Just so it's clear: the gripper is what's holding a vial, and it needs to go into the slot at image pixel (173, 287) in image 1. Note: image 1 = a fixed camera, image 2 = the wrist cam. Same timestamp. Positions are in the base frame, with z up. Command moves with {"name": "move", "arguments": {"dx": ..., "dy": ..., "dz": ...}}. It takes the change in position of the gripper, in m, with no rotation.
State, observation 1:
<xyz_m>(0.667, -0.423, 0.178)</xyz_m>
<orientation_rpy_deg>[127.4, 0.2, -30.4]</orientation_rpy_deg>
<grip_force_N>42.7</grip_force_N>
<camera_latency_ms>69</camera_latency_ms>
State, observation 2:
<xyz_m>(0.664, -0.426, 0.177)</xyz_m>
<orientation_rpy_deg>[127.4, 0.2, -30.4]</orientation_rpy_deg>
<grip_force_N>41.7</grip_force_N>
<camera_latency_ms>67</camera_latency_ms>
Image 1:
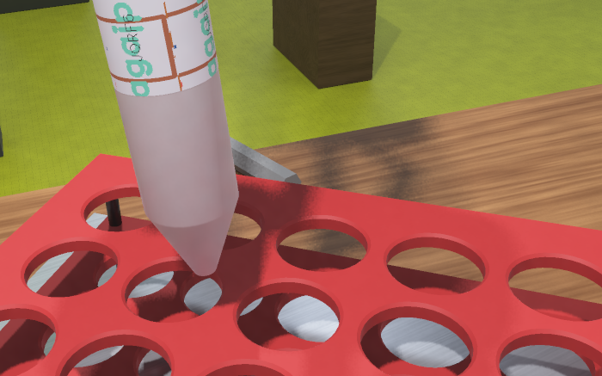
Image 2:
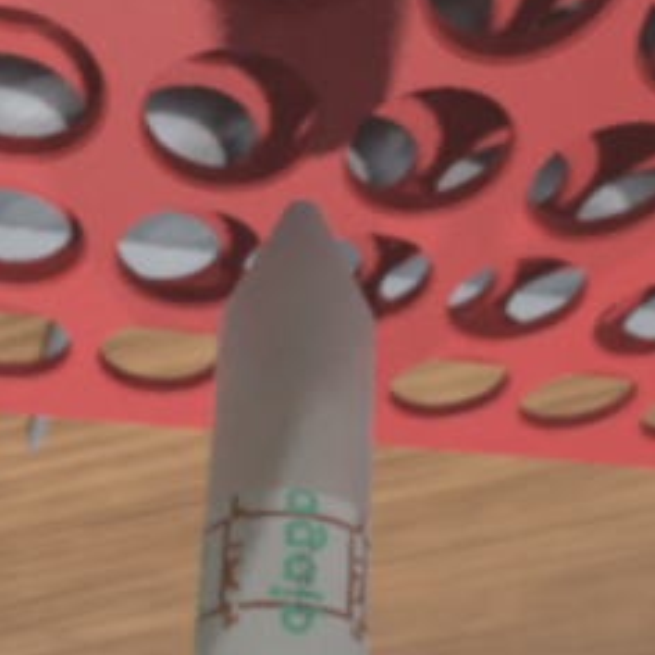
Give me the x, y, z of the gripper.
(0.664, -0.426, 0.177)
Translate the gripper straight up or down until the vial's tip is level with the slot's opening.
{"name": "move", "arguments": {"dx": 0.000, "dy": 0.000, "dz": -0.012}}
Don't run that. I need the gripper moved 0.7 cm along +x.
{"name": "move", "arguments": {"dx": 0.007, "dy": 0.000, "dz": 0.000}}
